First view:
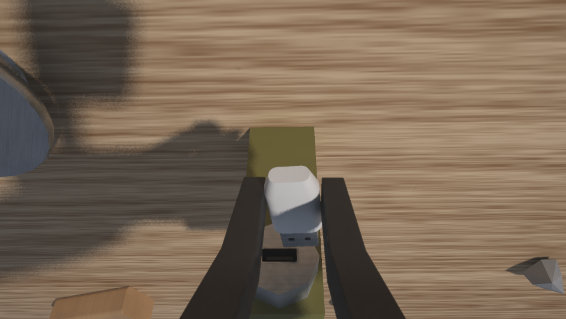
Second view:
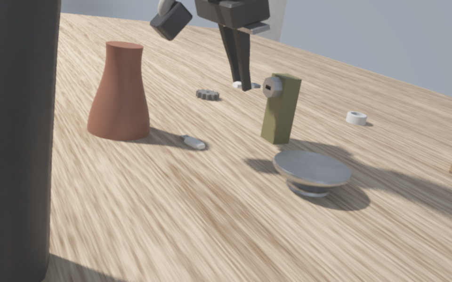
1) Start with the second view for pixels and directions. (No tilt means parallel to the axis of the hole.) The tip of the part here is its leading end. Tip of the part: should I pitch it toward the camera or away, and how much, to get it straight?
Toward, 6°

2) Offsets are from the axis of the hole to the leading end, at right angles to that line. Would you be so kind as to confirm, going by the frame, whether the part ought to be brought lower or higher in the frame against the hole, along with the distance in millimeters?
Lower, 2 mm

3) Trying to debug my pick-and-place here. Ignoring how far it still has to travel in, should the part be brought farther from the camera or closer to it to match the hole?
Closer

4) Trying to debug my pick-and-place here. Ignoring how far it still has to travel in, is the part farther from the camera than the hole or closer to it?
Farther

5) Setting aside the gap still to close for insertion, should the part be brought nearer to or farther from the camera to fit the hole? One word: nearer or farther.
nearer
